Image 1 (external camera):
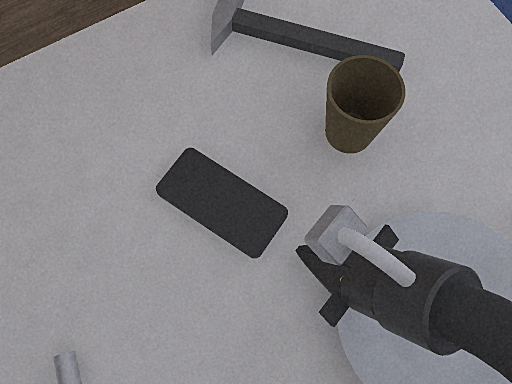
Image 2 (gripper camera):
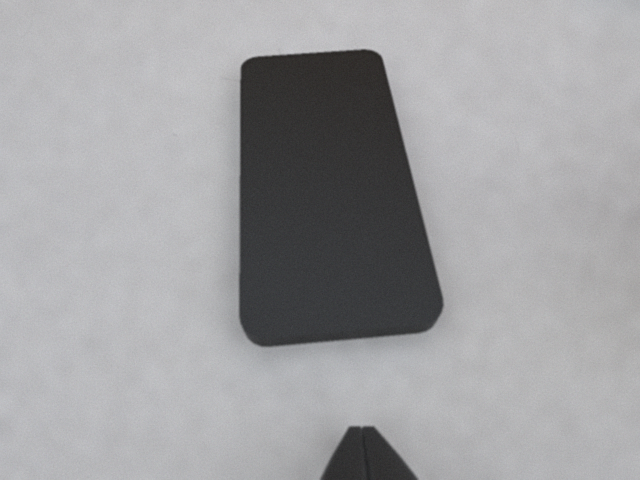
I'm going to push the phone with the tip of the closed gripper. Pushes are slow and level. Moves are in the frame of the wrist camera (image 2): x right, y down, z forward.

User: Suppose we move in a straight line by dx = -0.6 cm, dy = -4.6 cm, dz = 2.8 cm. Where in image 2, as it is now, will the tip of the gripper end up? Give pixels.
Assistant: (337, 272)

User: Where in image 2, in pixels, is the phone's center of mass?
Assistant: (324, 170)

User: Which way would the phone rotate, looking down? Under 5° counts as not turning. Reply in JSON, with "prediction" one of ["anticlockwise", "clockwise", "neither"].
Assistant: {"prediction": "neither"}

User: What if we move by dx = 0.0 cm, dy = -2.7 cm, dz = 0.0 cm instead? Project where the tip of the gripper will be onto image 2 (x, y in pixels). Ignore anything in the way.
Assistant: (361, 347)

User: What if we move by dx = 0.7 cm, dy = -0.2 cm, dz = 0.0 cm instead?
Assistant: (385, 433)
